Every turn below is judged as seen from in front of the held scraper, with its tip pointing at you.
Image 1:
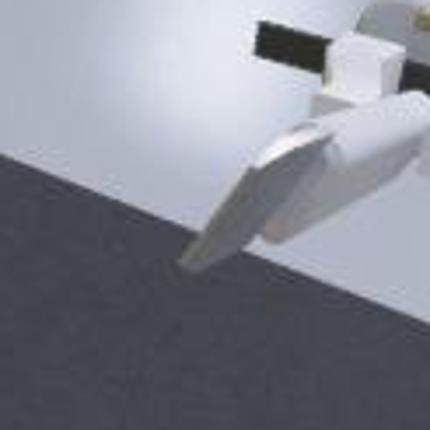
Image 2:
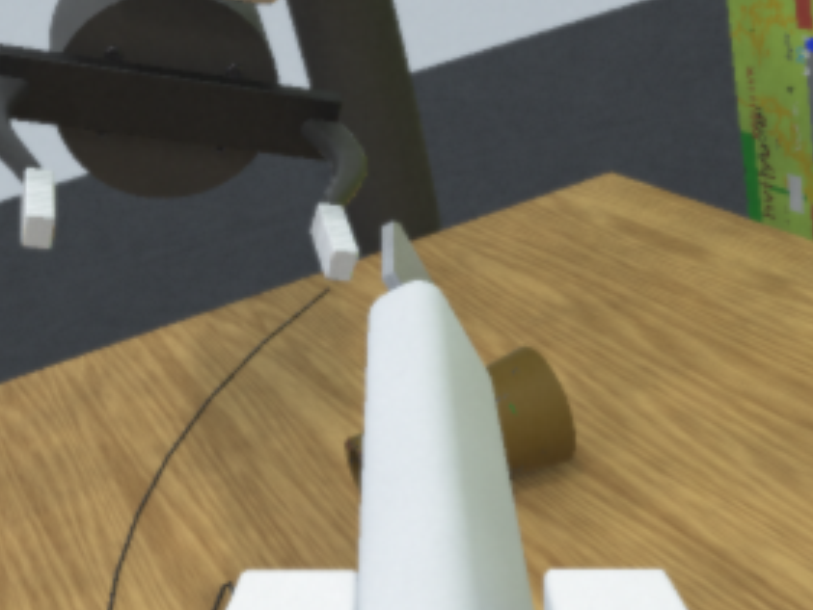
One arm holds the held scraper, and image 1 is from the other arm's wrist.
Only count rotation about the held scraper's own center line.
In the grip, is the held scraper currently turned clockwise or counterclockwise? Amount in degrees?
clockwise, 28°
